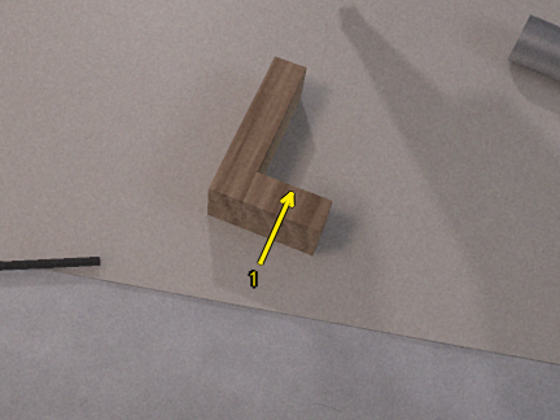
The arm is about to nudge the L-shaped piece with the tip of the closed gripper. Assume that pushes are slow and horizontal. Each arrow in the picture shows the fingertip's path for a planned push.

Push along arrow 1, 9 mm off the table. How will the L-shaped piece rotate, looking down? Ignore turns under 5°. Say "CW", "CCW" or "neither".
CCW
